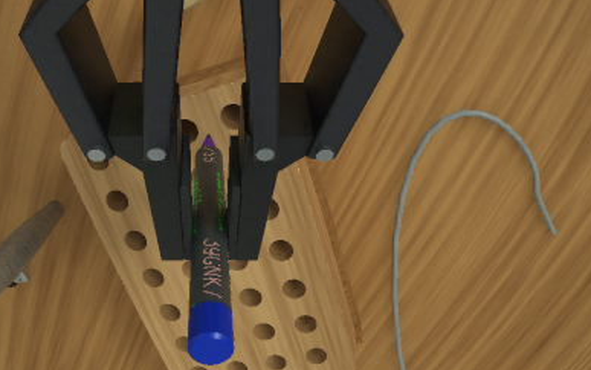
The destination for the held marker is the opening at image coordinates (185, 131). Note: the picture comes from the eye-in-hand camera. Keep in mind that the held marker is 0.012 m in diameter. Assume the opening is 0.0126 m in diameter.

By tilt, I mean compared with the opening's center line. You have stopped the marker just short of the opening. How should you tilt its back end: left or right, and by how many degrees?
Left, 11°
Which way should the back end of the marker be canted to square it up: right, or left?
It should be canted left.
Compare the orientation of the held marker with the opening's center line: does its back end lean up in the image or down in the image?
down
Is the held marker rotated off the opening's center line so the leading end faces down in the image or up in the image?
up
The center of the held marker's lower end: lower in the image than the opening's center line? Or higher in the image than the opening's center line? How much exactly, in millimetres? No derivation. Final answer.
lower, 0.4 mm
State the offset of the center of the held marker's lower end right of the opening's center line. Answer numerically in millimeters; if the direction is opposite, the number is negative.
11.6
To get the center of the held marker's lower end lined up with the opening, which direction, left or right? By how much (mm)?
left, 11.6 mm
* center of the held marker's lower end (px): (208, 135)
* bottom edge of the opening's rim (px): (185, 144)
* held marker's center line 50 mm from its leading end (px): (209, 186)
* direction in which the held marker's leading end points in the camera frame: [0.00, -0.54, 0.84]
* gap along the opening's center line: 1.7 mm
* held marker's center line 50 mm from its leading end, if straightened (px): (183, 177)
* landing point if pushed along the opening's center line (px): (209, 133)
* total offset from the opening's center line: 11.6 mm
